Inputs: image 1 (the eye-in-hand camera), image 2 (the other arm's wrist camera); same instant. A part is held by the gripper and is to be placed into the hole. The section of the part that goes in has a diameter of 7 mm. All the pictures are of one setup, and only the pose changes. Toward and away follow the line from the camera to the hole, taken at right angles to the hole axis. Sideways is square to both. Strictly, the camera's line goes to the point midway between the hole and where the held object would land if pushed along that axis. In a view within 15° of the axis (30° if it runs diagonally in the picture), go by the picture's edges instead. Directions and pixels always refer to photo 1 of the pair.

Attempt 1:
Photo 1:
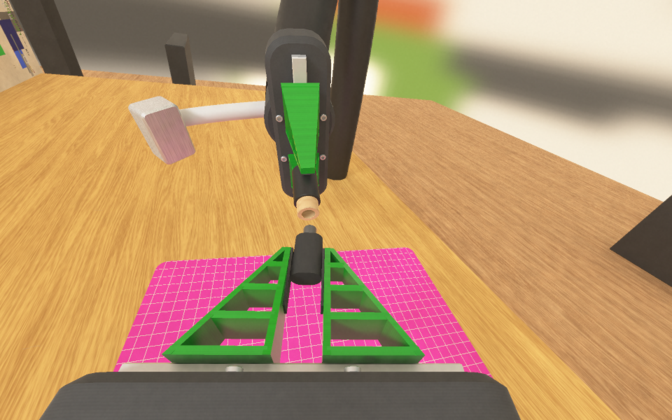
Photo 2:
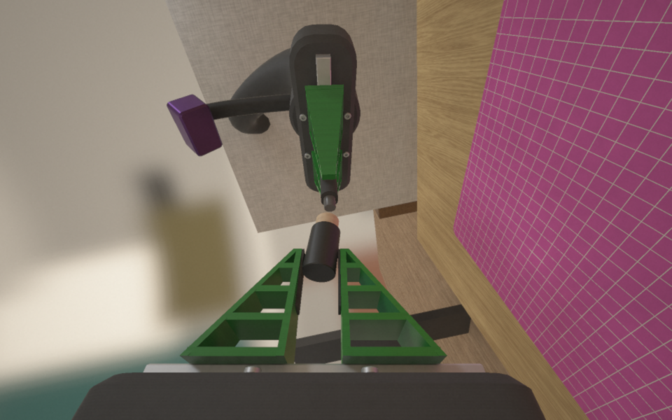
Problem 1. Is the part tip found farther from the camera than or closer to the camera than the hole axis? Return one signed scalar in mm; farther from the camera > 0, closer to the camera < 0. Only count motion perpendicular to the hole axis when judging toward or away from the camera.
0
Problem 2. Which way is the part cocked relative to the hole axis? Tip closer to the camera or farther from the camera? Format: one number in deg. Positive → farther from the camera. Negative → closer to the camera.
9
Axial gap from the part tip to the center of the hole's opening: 10 mm

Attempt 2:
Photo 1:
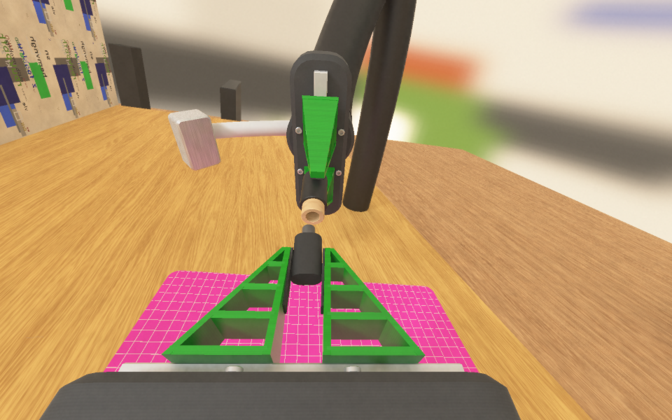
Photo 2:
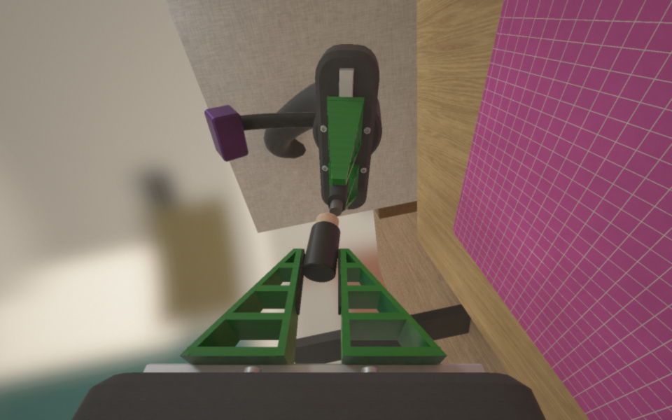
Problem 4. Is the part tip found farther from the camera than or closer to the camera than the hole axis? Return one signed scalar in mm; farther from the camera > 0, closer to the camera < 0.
4
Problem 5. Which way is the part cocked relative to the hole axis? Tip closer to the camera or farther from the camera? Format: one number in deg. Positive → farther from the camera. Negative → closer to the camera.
-1
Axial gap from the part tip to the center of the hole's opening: 5 mm

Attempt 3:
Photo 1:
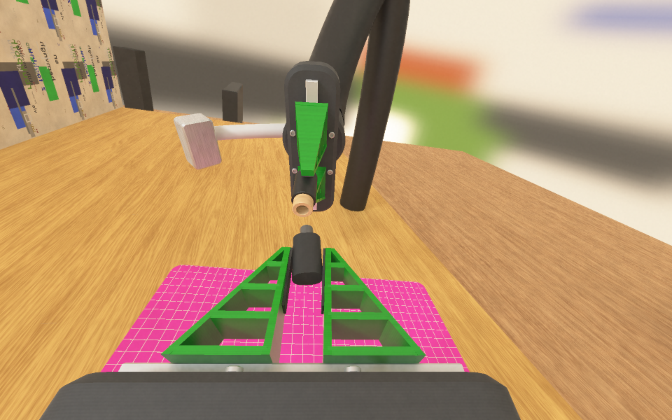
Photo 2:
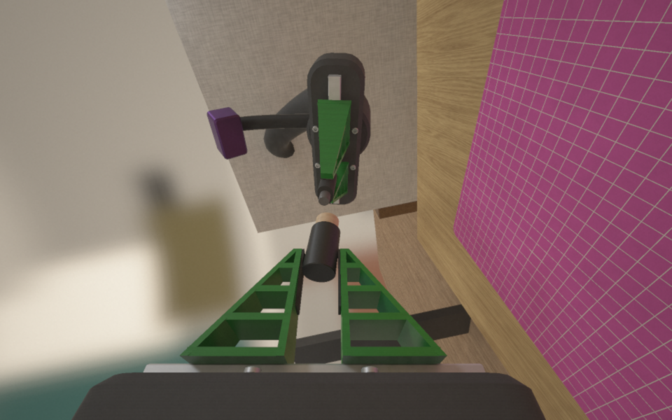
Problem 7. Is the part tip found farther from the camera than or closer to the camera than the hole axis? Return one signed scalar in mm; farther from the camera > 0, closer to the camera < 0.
-6
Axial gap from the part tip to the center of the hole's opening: 20 mm

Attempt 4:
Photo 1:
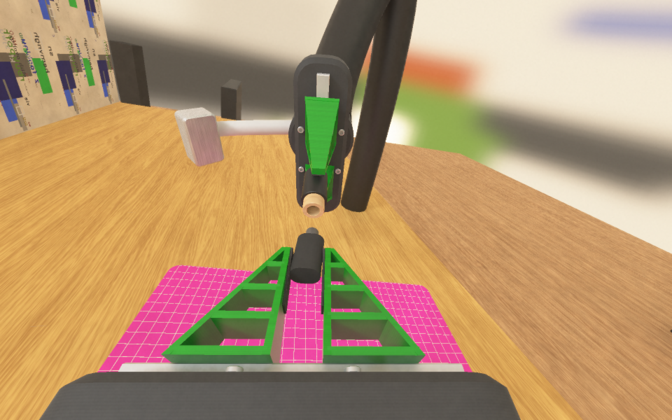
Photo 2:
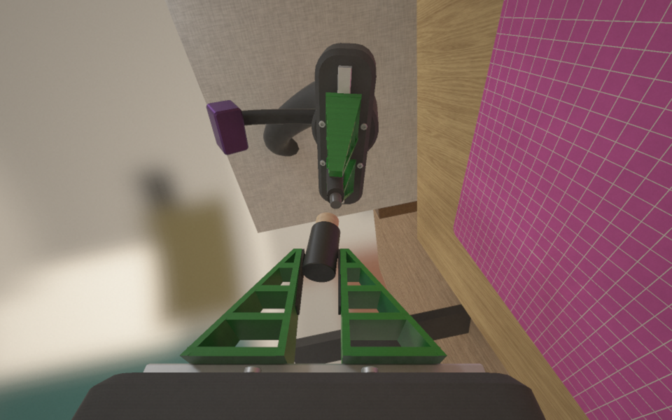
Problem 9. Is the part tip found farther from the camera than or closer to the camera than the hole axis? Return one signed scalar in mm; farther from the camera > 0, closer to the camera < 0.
3
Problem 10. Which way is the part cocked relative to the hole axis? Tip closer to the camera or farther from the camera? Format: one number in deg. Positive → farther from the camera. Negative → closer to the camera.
8
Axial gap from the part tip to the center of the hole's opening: 13 mm

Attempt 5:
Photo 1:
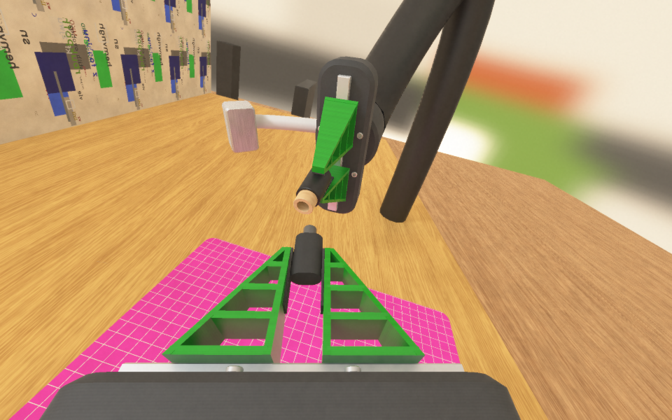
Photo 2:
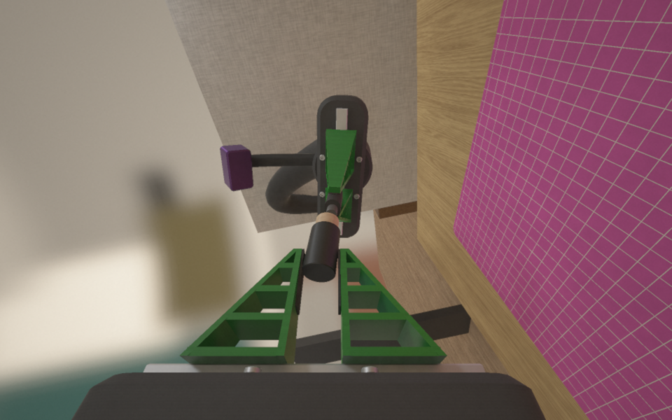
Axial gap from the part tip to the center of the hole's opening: 15 mm
